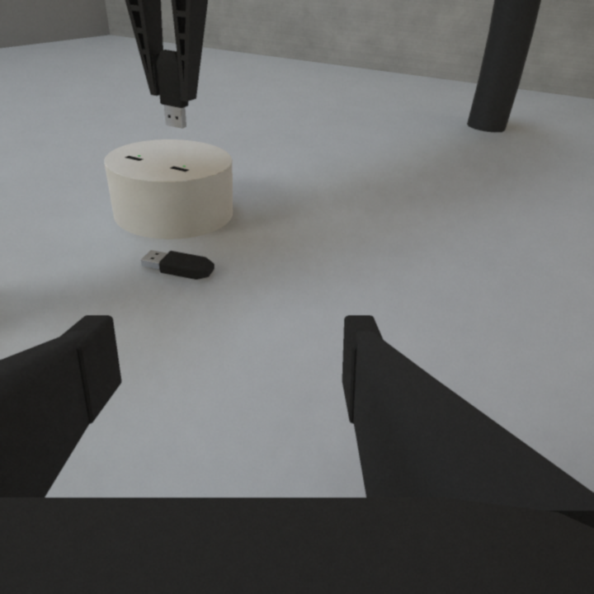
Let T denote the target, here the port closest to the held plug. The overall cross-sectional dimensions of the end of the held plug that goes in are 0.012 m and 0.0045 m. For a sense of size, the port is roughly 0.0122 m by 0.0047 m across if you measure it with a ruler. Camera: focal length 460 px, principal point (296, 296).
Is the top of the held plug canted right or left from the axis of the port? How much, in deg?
0°
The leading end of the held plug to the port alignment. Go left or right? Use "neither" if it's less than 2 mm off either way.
neither
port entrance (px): (179, 169)
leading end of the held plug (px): (176, 126)
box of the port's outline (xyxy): [169, 166, 189, 172]
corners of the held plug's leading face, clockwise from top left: (165, 125), (169, 123), (186, 127), (182, 128)
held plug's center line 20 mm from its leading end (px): (173, 90)
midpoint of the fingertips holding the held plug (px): (173, 96)
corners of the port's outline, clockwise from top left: (169, 168), (173, 166), (189, 169), (185, 172)
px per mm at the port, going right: 1.6
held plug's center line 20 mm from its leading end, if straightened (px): (173, 90)
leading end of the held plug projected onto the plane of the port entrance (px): (179, 169)
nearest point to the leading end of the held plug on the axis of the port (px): (176, 126)
